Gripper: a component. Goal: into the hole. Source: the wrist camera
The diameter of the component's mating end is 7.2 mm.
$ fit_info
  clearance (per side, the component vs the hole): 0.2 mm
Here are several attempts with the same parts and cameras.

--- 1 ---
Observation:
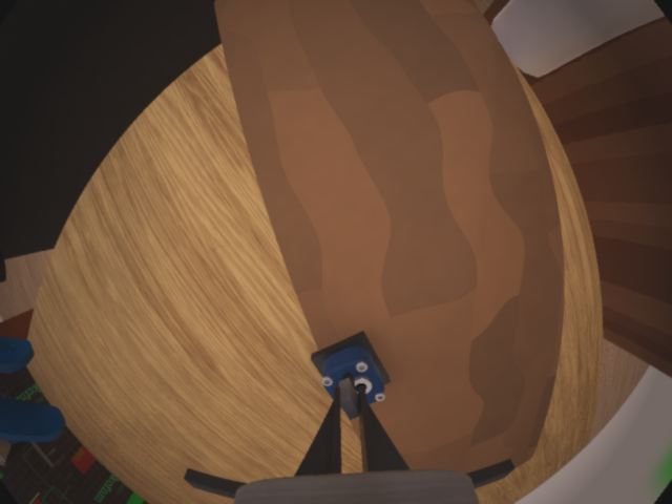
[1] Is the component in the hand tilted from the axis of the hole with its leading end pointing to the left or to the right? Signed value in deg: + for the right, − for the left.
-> 0

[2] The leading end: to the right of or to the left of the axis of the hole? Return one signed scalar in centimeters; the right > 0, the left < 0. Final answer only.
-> -0.69

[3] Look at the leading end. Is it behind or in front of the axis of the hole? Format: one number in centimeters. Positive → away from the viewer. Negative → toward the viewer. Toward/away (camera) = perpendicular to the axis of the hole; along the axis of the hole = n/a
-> -1.04
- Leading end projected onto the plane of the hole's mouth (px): (347, 376)

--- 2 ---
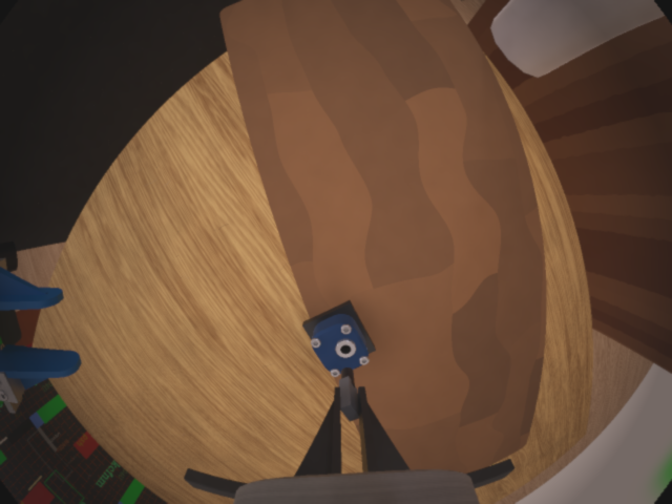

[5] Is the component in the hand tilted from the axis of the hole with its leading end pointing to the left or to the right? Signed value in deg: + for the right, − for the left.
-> 0

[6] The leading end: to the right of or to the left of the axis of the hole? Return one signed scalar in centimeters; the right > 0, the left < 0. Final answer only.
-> 0.00

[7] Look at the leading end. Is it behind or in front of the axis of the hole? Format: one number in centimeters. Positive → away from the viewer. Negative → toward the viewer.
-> 0.00
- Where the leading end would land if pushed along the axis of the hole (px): (345, 349)

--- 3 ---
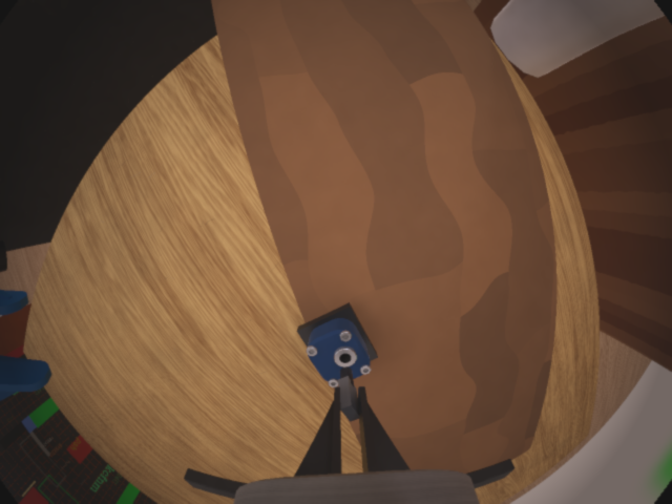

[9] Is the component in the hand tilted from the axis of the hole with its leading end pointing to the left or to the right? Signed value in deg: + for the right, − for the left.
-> -1

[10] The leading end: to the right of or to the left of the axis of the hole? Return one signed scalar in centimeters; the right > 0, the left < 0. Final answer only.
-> -0.03

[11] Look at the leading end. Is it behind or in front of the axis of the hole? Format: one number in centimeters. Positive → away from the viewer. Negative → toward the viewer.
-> 0.39
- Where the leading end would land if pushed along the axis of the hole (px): (345, 363)

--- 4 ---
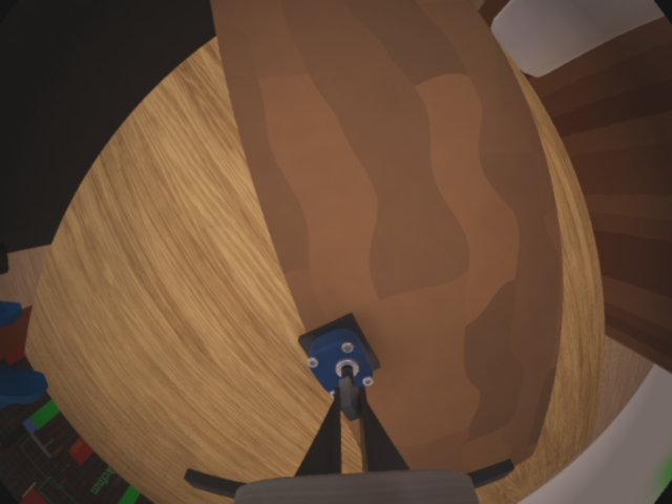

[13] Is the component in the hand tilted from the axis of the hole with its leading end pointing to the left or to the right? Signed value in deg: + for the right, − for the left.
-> 0

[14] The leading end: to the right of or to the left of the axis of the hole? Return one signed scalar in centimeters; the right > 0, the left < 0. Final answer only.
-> 0.00

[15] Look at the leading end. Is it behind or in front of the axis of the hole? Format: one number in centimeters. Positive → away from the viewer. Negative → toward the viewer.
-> 0.00
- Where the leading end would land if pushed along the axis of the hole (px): (347, 370)

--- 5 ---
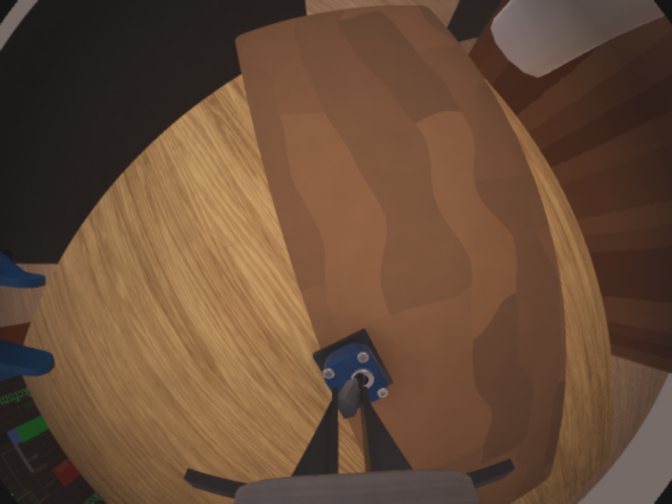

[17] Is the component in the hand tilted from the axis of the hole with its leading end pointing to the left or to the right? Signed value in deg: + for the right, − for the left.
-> 17

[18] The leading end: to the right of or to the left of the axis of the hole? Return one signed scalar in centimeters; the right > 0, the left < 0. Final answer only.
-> -0.10

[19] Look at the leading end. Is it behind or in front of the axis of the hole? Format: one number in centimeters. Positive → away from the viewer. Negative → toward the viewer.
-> -0.32
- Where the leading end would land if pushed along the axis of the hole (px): (360, 376)

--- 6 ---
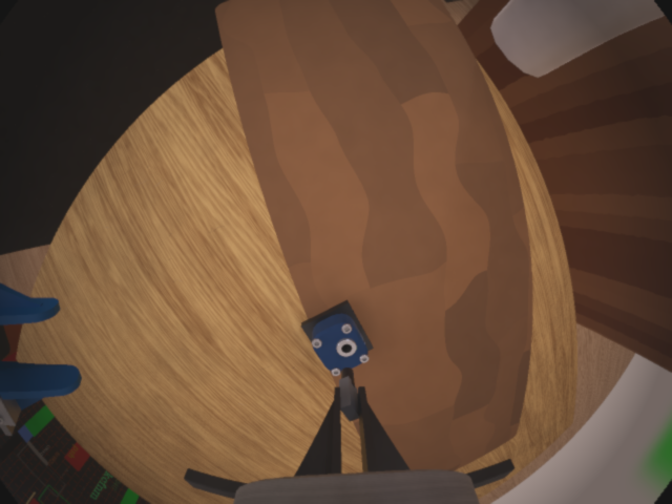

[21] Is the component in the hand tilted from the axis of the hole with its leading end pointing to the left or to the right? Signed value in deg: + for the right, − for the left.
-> 5

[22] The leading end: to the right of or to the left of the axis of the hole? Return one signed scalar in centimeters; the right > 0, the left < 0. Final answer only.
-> -0.30

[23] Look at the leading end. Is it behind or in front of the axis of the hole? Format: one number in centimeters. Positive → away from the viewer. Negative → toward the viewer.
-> -0.18
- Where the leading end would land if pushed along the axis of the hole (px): (342, 347)

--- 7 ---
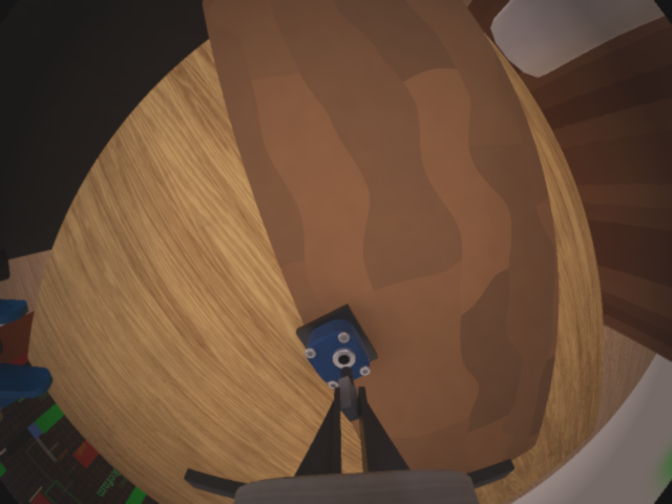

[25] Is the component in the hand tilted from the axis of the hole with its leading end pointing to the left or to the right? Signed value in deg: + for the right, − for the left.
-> -1

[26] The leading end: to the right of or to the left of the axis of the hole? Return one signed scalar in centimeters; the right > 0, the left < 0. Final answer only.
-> 0.08

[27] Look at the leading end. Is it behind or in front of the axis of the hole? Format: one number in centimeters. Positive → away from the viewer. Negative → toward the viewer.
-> 0.32
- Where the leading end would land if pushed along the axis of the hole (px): (345, 363)

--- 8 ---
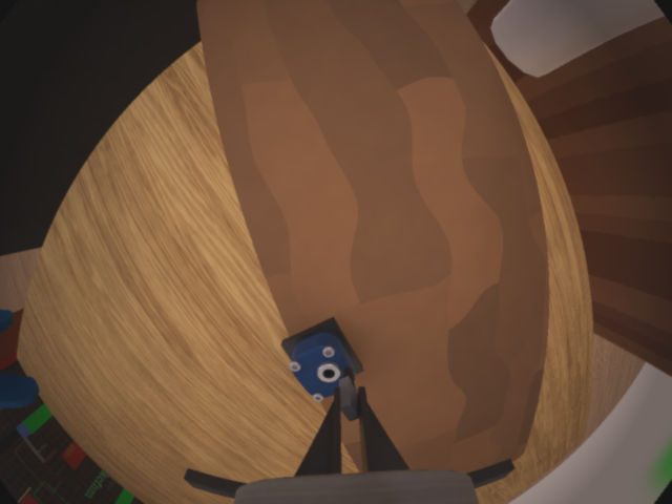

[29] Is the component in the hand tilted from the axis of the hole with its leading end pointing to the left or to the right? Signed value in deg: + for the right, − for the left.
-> 2

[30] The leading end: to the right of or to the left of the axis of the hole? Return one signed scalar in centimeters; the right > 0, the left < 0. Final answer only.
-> 1.11

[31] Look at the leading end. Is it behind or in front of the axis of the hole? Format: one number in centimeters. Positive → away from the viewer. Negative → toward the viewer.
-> -0.27
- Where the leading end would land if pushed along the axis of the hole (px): (346, 369)
